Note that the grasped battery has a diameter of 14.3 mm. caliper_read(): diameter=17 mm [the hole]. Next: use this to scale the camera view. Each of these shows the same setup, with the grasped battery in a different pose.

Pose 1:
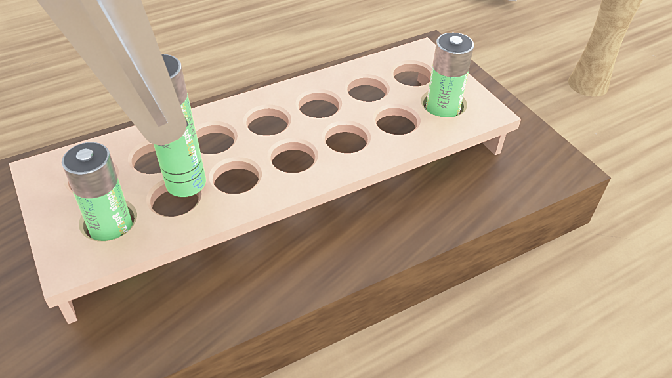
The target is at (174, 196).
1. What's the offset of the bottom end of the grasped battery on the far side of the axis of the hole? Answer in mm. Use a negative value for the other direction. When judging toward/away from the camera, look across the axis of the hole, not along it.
3.5
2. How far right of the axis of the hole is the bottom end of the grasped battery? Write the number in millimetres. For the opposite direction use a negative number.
5.1
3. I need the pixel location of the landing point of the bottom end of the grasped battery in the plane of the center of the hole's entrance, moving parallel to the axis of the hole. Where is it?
(186, 186)
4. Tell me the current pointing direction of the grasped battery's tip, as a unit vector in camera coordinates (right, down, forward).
[0.01, 0.68, 0.73]

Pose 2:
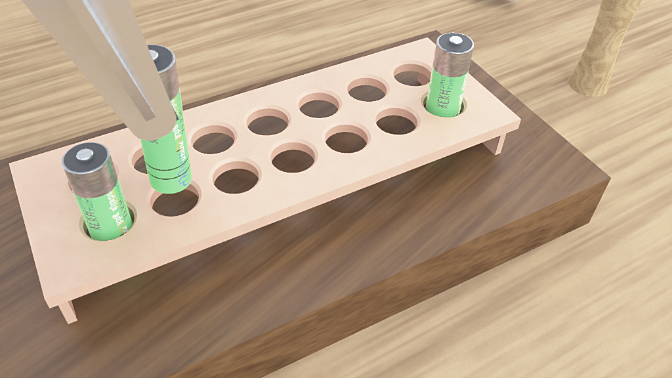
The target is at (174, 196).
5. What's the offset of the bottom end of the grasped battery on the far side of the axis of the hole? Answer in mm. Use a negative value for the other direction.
-0.2
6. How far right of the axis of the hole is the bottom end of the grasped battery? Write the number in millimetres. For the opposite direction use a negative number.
0.3
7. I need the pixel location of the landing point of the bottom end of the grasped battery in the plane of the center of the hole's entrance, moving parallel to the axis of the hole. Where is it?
(175, 196)
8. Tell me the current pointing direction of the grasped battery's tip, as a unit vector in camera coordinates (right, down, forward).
[-0.06, 0.67, 0.74]

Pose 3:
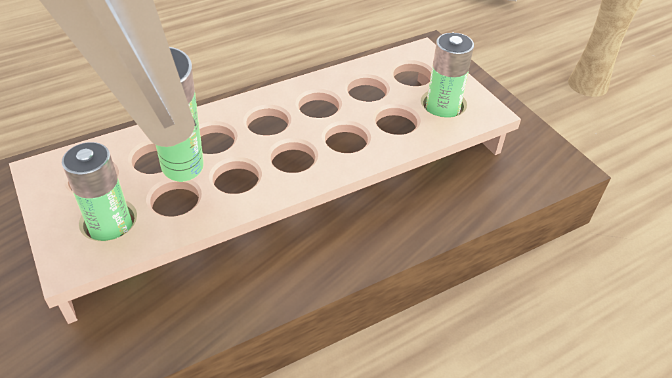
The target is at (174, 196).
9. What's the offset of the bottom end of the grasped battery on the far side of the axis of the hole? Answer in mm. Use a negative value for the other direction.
1.4
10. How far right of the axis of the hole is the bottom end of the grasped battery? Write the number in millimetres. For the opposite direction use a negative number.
5.1
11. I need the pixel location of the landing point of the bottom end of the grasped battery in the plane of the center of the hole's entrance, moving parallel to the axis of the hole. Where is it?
(187, 190)
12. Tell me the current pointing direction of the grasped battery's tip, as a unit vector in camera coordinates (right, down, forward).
[-0.10, 0.51, 0.86]

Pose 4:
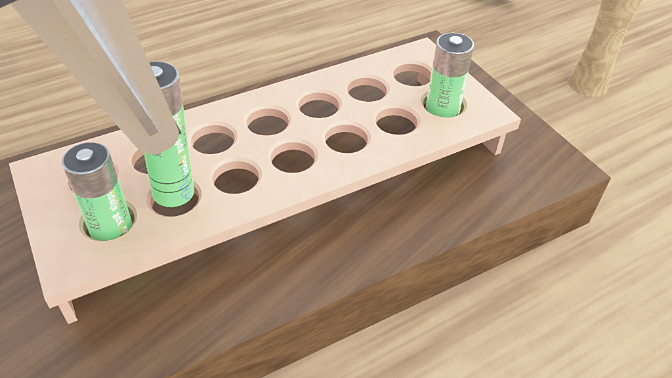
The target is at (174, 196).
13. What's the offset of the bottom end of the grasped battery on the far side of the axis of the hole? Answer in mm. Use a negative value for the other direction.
-0.2
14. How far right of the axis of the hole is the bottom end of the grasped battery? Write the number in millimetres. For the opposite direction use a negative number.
0.0
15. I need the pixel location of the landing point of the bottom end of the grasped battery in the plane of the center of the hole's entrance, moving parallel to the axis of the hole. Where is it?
(174, 196)
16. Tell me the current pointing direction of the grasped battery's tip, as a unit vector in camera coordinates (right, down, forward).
[-0.06, 0.70, 0.71]

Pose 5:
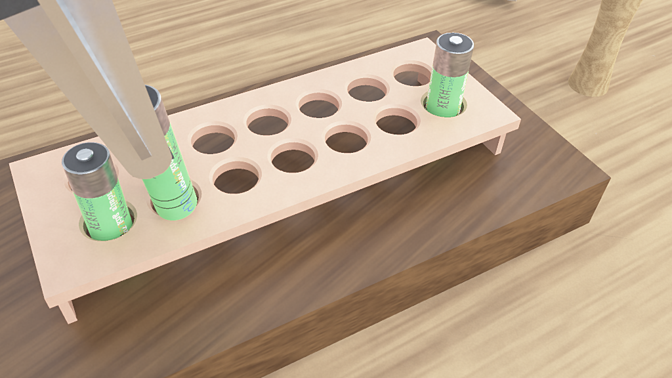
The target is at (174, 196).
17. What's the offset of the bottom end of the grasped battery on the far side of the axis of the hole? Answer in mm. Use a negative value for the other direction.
-4.9
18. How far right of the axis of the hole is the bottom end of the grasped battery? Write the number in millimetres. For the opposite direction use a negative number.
0.3
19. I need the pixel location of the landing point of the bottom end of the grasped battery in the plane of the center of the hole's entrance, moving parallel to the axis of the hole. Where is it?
(177, 206)
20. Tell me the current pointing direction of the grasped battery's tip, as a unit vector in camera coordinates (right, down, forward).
[0.04, 0.61, 0.79]

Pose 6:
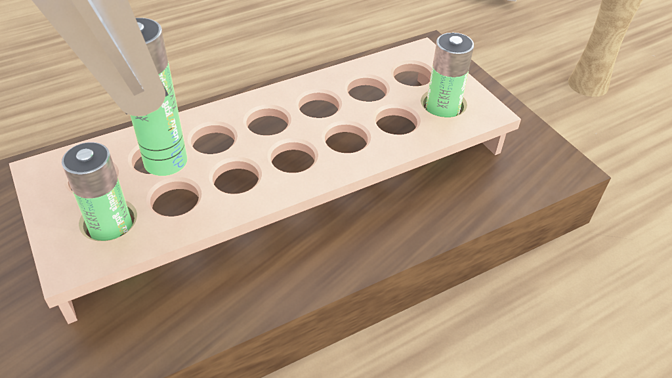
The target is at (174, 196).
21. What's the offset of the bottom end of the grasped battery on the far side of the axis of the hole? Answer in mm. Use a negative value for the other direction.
0.0
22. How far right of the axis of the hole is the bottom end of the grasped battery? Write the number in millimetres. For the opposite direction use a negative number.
0.0
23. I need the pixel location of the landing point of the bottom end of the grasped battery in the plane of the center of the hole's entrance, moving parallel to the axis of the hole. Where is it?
(174, 196)
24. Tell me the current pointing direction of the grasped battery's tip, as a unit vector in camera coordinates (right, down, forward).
[-0.02, 0.69, 0.72]

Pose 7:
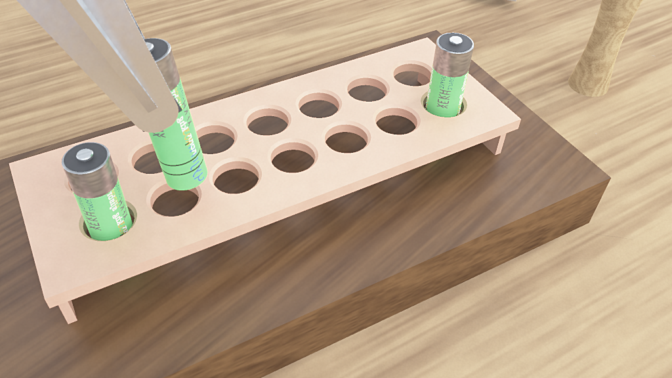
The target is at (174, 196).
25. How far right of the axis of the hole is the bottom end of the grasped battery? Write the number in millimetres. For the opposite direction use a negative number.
5.8
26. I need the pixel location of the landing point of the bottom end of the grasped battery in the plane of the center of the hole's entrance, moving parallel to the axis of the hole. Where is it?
(191, 195)
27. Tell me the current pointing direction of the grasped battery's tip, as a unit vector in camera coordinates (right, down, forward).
[0.08, 0.71, 0.70]

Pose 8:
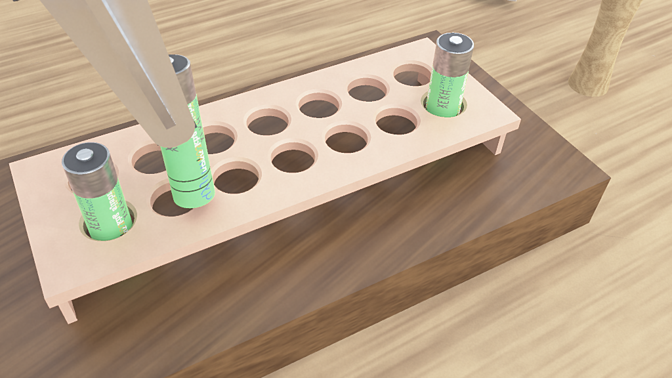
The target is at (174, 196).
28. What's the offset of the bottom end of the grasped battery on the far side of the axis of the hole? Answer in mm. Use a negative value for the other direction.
-5.3
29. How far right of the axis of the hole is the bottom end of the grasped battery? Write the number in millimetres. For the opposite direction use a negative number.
6.8
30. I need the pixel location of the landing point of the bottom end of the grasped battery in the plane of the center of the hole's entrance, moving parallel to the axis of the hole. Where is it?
(195, 202)
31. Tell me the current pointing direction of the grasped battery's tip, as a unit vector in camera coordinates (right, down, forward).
[0.04, 0.79, 0.62]
